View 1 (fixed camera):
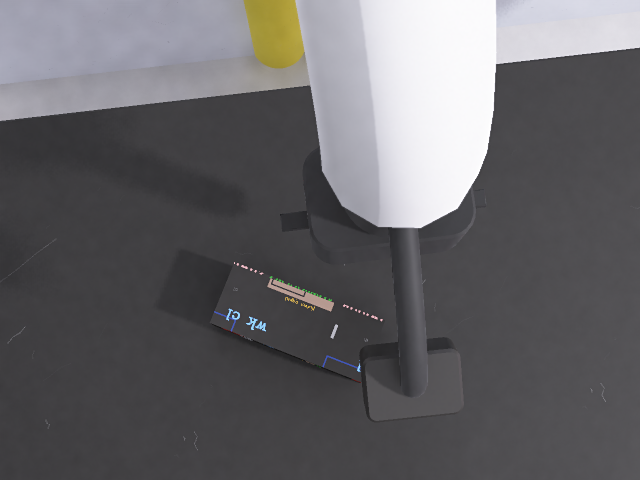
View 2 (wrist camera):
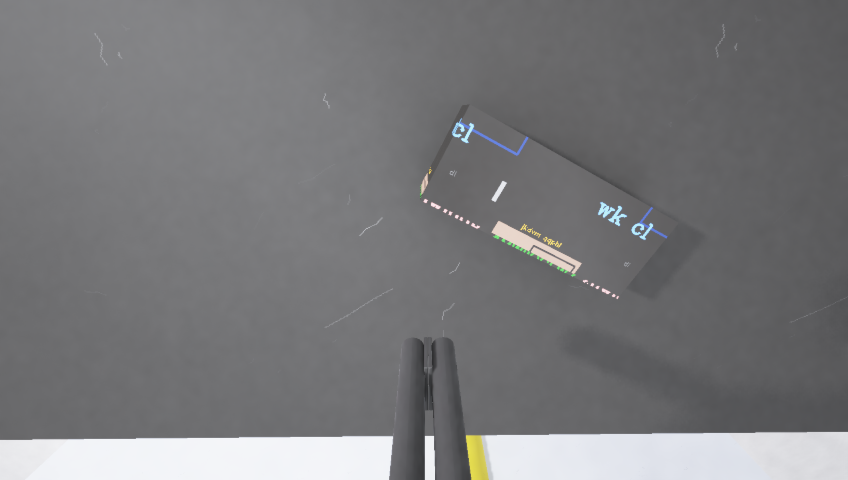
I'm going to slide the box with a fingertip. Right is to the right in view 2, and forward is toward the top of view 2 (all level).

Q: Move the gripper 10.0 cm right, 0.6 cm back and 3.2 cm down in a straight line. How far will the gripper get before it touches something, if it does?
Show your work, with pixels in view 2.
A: Path of the gripper's tip: (428, 357) to (632, 324)
Height above the table: 7.8 cm to 4.6 cm
Nothing is in the way.
Answer: All the way
